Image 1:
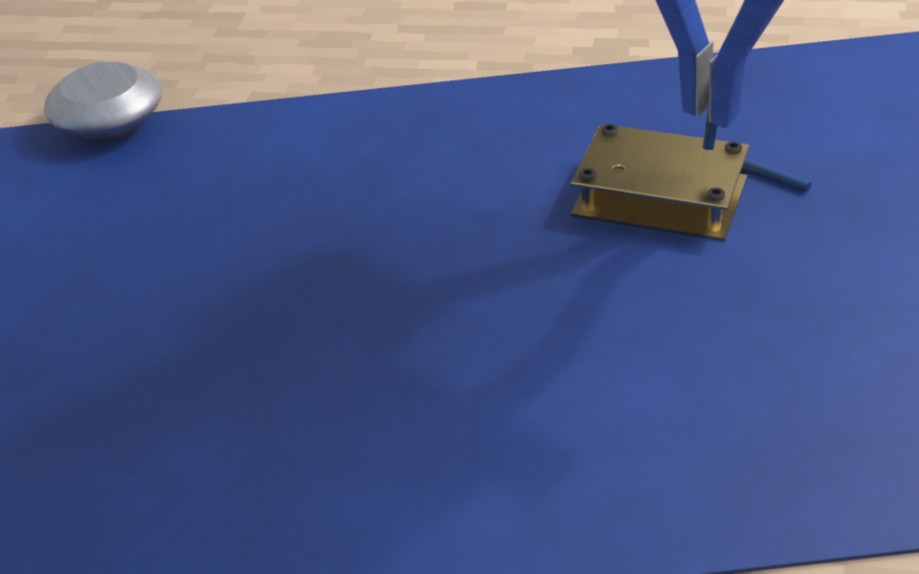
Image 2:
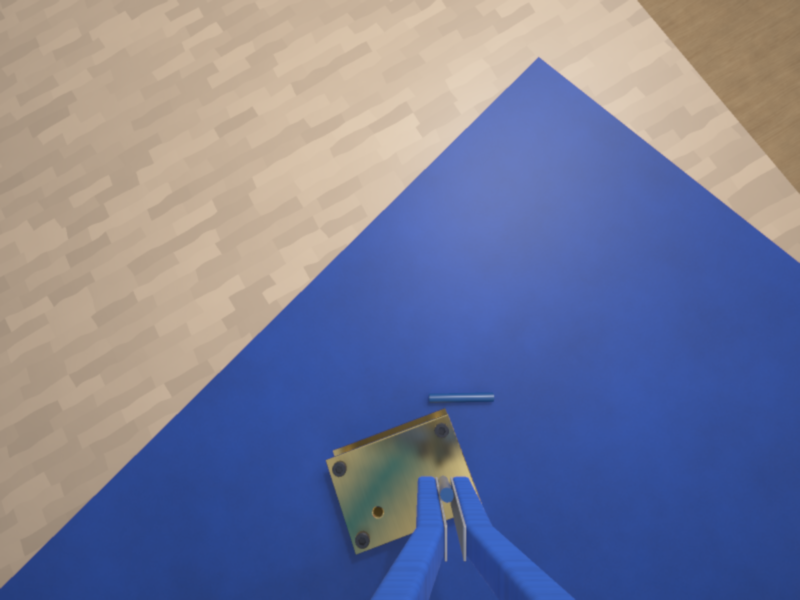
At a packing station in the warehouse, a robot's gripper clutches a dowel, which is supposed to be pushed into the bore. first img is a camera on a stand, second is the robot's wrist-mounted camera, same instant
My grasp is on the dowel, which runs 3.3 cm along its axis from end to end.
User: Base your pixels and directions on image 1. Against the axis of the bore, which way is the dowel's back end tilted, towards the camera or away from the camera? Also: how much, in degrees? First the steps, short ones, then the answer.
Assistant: If it were straight, the dowel would be seen about 56° from end-on
It's seen about 68° from end-on
Its back end leans 68 - 56 = 12° away from the camera, so its tip points towards the camera
=> Away, 12°
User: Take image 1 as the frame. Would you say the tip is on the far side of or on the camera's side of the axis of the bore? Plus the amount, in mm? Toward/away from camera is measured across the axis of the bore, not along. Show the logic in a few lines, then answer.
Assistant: Image 1: tip at (708, 147), bore at (618, 168)
Image 2: tip at (443, 481), bore at (378, 512)
Let g be the gap along the axis, d the offset away from image 1's camera, and s the offset to the right in image 1
s ≈ 34.3 mm
In image 1 it looks 7.9 mm out along the axis: 0.82 g + 0.58 d - 0.02 s = 7.9
In image 2 it looks -17.0 mm out along the axis: 0.42 g - 0.63 d - 0.65 s = -17.0
Solving: g = 11.2 mm, d = -1.0 mm
=> Camera's side, 1.0 mm
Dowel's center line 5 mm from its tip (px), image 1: (709, 135)
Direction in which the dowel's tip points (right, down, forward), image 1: [-0.05, 0.88, 0.48]
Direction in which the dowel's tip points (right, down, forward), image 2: [0.08, 0.36, 0.93]
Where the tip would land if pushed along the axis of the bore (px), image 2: (441, 471)
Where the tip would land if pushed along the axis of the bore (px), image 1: (706, 171)
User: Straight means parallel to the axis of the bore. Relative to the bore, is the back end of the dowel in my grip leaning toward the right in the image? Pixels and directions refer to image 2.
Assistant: No
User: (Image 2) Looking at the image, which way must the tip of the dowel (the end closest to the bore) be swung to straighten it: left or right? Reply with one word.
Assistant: left
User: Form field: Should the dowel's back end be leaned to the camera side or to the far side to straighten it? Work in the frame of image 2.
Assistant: The back end should be leaned 13° to the far side.
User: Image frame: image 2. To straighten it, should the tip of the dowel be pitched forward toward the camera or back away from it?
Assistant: The tip should be pitched forward toward the camera.
